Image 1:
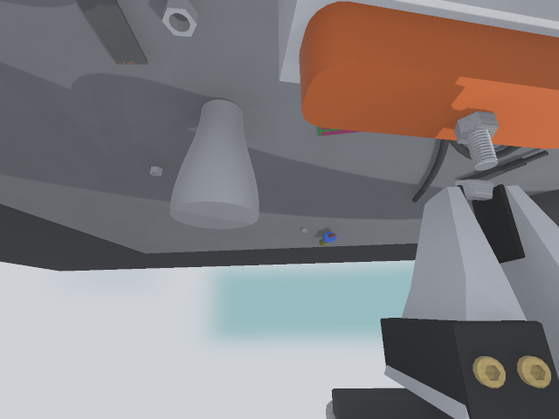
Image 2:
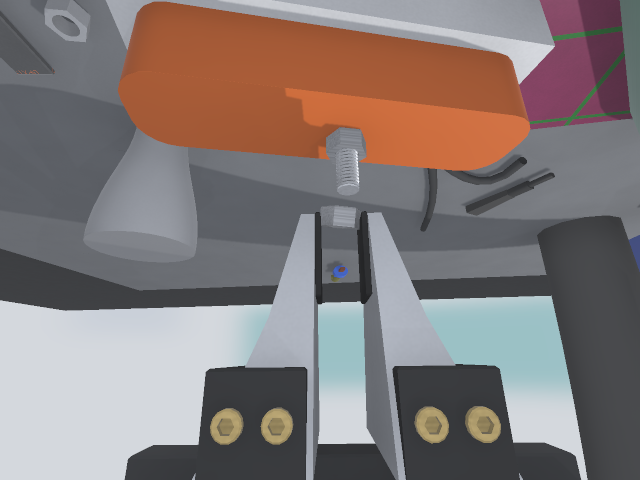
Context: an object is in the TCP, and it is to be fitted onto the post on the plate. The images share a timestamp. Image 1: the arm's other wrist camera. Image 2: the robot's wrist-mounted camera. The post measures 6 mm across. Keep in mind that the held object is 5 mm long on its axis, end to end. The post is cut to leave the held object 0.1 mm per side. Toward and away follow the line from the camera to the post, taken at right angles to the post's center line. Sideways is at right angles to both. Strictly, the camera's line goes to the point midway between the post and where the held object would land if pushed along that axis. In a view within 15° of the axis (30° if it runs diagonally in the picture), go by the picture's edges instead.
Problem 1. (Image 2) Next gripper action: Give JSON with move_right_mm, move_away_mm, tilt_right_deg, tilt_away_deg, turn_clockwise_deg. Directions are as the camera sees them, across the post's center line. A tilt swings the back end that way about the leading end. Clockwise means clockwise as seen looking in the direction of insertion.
{"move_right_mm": 2.0, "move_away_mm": -5.1, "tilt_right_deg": 7, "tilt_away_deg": -18, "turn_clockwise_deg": 0}
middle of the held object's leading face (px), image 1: (471, 181)
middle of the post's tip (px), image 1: (486, 166)
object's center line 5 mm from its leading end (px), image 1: (470, 198)
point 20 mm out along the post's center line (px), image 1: (505, 232)
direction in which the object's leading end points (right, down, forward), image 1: [0.09, -1.00, 0.02]
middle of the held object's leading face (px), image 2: (341, 208)
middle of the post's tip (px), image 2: (348, 190)
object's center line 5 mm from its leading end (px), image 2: (339, 226)
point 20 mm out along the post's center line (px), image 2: (351, 266)
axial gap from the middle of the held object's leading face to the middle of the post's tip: 2.5 mm
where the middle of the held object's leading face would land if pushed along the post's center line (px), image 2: (341, 199)
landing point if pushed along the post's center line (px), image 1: (469, 174)
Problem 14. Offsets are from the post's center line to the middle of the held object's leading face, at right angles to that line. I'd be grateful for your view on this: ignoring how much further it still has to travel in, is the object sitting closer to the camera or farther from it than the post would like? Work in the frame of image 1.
farther
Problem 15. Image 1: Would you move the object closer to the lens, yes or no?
Yes
